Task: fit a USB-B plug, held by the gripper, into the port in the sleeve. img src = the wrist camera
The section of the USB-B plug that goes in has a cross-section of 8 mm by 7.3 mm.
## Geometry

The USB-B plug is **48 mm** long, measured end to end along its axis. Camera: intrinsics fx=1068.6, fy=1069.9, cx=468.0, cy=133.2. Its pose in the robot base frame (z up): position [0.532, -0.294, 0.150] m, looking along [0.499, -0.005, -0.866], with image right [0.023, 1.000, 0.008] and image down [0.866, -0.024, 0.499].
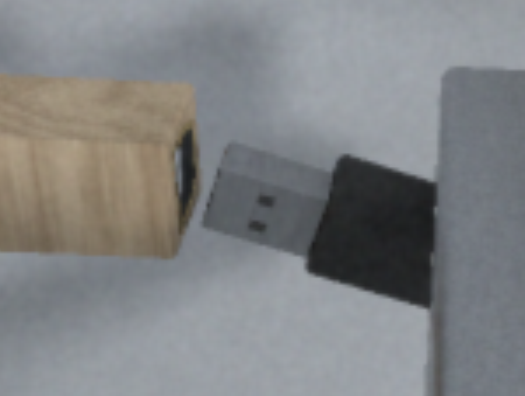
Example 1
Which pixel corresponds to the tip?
[216, 178]
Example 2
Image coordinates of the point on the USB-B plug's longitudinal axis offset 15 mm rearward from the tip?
[348, 219]
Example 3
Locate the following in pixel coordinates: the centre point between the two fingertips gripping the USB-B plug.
[483, 231]
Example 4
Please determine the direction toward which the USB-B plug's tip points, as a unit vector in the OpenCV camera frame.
[-0.93, -0.31, -0.18]
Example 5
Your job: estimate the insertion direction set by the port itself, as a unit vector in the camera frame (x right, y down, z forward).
[-1.00, -0.05, -0.04]
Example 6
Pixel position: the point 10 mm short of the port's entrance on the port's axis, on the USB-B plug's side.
[281, 174]
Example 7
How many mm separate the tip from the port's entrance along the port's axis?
3 mm
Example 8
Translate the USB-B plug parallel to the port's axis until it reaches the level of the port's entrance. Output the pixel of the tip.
[192, 177]
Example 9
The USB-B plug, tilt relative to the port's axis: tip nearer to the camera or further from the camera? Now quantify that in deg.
9.5 degrees nearer
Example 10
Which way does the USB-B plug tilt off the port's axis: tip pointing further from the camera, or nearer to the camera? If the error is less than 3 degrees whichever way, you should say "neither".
Nearer
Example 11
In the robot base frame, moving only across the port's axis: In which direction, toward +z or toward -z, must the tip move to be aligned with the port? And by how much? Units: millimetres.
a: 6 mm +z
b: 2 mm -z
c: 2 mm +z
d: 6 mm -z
c
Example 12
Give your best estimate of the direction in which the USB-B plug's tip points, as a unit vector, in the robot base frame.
[-0.38, -0.93, -0.01]
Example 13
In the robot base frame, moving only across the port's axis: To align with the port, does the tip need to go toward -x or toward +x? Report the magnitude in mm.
2 mm -x
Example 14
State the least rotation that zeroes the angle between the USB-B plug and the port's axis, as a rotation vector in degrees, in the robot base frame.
[0, 0, 18]
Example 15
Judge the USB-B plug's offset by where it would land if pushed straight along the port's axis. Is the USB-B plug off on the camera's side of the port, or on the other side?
the other side
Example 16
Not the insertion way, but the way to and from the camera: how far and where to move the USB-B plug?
3 mm closer to the camera
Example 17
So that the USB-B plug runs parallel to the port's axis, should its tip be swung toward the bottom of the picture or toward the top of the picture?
Down
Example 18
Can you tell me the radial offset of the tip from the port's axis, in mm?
3
